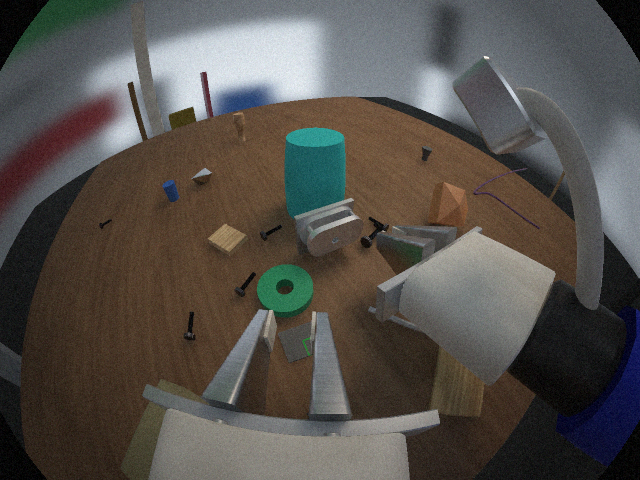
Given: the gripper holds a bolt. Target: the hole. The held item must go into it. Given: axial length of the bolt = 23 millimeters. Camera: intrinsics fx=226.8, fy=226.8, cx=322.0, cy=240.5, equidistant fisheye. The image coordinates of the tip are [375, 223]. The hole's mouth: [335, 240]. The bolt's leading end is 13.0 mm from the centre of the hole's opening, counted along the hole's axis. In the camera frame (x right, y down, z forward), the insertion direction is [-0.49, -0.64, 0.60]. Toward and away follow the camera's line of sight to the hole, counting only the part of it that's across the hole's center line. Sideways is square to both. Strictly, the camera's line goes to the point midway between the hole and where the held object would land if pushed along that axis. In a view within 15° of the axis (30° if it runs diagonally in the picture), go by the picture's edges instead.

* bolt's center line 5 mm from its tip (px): [379, 227]
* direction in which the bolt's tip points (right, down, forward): [-0.49, -0.64, 0.60]
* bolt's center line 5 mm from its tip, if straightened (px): [379, 227]
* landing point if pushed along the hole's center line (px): [365, 214]
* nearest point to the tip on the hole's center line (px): [344, 250]

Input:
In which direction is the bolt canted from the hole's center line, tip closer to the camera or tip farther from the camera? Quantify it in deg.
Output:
Hard to tell from this view: somewhere between 20° closer and 19° farther. A closer look or another angle would help.

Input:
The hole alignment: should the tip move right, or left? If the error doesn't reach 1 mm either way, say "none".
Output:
left
